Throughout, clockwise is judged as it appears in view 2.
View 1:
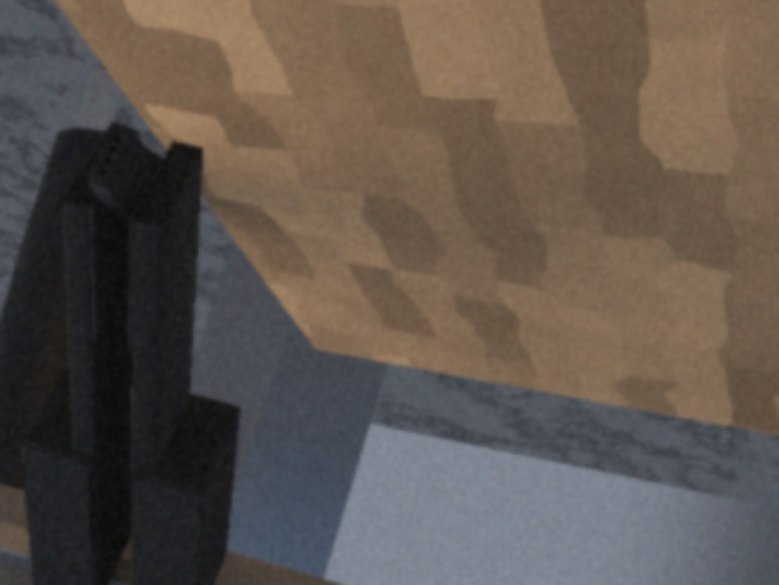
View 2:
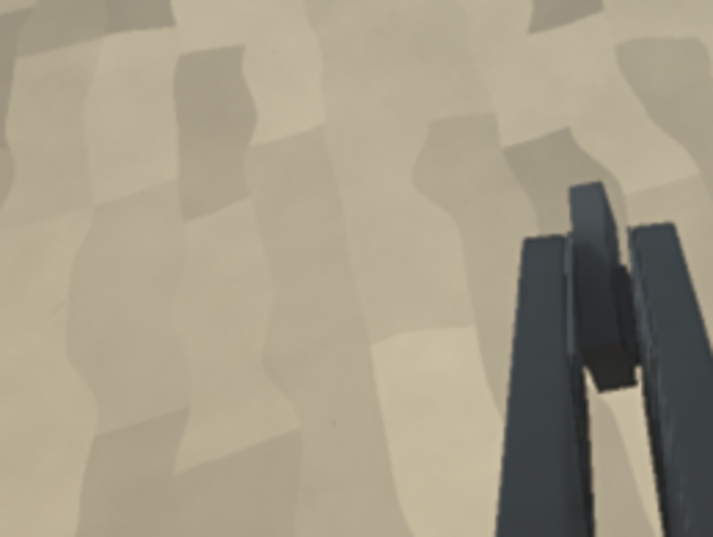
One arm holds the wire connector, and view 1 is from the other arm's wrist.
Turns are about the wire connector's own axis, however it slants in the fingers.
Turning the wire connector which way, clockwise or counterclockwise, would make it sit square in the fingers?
Clockwise

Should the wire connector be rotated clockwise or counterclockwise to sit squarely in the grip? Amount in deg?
8° clockwise
